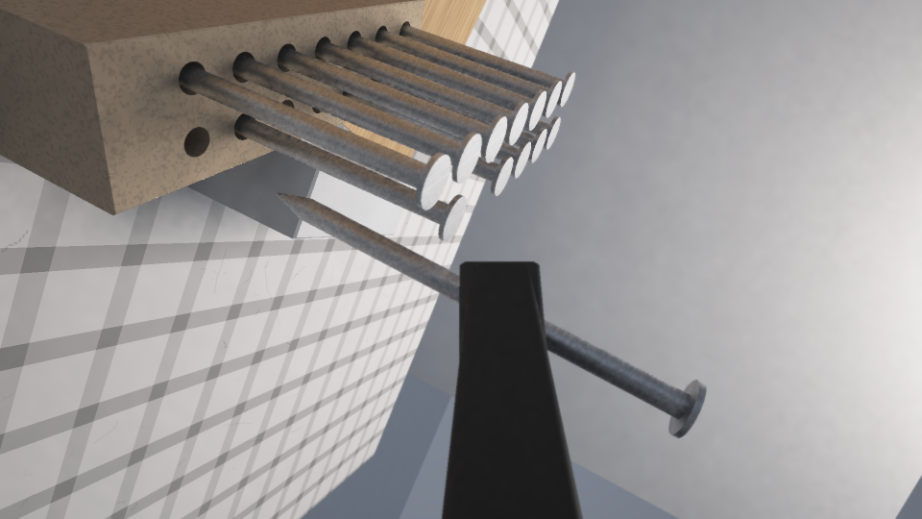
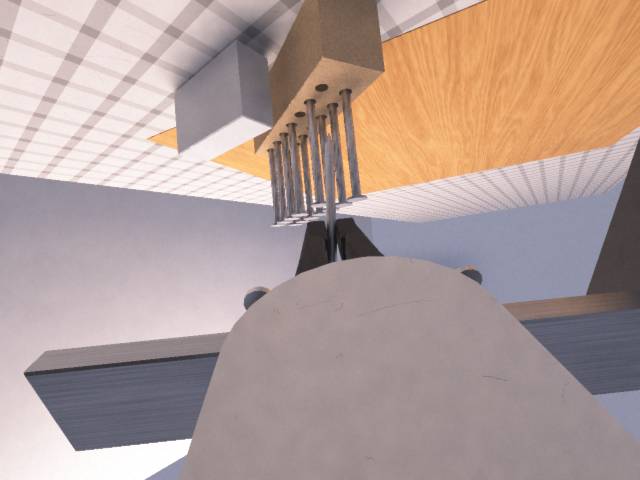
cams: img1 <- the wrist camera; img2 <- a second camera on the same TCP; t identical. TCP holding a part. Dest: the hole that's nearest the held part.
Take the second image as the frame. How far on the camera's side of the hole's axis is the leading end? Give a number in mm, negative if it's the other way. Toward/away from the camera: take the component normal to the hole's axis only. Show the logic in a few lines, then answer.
The second image: leading end at (328,133), hole at (321,87)
The first image: leading end at (277,194), hole at (197,142)
Let g be the gap along the axis, d the offset away from the second image's camera, and s the offset to the right in the second image
s ≈ 1.0 mm
In the second image it looks 17.0 mm out along the axis: 0.86 g + 0.51 d = 17.0
In the first image it looks 2.2 mm across the axis (down is positive): -0.92 d - 0.4 s = 2.2
Solving: g = 21.4 mm, d = -2.8 mm
Answer: 2.8
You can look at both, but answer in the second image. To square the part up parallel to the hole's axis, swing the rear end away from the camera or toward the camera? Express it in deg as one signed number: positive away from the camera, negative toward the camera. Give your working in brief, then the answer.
If it were straight, the part would be seen about 67° from end-on
It's seen about 66° from end-on
Its rear end leans 67 - 66 = 1° toward the camera, so its leading end points away from the camera
Answer: 1
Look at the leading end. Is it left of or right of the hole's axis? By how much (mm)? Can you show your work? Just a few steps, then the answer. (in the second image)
Leading end at (328,133), hole at (321,87)
Gap along the axis ≈ 21.5 mm
Pushed straight in, it lands at (323,83)
Its miss has a component of 2.4 px right
Scale that way ≈ 2.36 px/mm
Offset = 2.4 / 2.36 = 1.0 mm
Answer: Right, 1.0 mm
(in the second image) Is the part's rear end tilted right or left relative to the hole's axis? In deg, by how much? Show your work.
Leading end at (328,133)
50 mm back along its center line: (332,253)
If it were straight, that would be at (341,253)
The difference has a component of 9.1 px left
At about 2.49 px/mm, that's 9.1 / 2.49 = 3.7 mm
Its rear end leans asin(3.7 / 50) = 4° that way, so its leading end points right
Answer: Left, 4°
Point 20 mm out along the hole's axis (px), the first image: (282,182)
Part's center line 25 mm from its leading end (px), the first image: (401,258)
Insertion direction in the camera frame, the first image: [-0.88, -0.41, 0.25]
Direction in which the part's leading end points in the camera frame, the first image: [-0.87, -0.45, 0.19]
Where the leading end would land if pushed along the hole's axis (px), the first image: (184,149)
